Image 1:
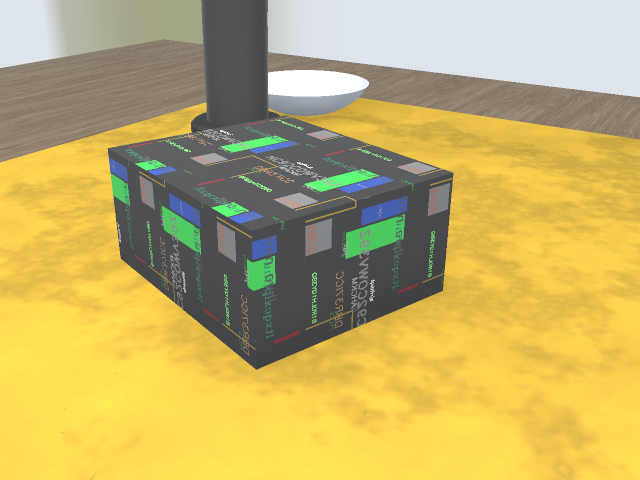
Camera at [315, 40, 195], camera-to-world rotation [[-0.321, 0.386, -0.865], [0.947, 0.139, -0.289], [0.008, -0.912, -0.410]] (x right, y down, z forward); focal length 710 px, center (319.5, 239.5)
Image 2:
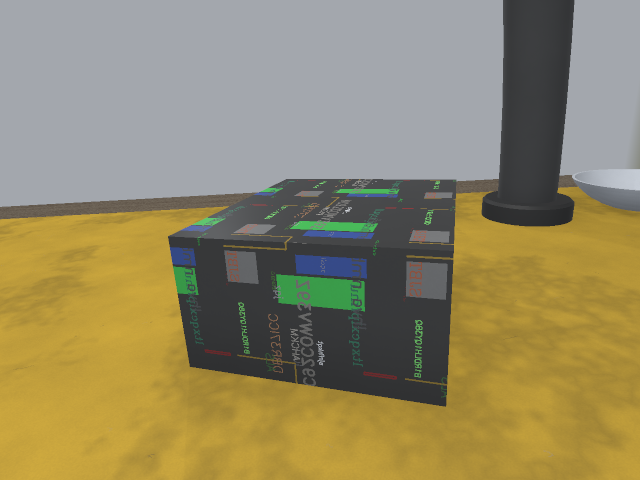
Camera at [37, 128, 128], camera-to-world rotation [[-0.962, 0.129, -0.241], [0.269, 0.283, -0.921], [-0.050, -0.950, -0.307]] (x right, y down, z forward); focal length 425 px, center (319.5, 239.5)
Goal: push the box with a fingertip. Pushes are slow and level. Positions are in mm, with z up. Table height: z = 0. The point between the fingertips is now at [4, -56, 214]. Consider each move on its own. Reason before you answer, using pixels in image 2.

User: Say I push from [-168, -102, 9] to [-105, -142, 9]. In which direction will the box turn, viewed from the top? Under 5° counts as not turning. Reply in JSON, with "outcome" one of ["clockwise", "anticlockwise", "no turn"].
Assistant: Center of mass: [342, 259]
Path: [521, 271] to [413, 264]
Looking along the push, its line passes 67 mm right of the center of mass.
Pushing on the right turns it counterclockwise.
Answer: {"outcome": "anticlockwise"}

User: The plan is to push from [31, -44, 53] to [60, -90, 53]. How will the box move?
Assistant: Center of mass: [342, 259]
Path: [233, 291] to [169, 264]
Looking along the push, its line passes 92 mm left of the center of mass.
Pushing on the left turns it clockwise.
Answer: It slides, and turns clockwise by about 10° (seen from above).

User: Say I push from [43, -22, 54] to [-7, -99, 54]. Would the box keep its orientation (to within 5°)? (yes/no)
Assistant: Center of mass: [342, 259]
Path: [206, 316] to [293, 240]
Looking along the push, its line passes 23 mm left of the center of mass.
Pushing on the left turns it clockwise.
Answer: no

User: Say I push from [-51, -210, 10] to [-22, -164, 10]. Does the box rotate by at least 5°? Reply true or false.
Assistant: Center of mass: [342, 259]
Path: [319, 246] to [298, 269]
Looking along the push, its line passes 46 mm right of the center of mass.
Pushing on the right turns it counterclockwise.
Answer: true
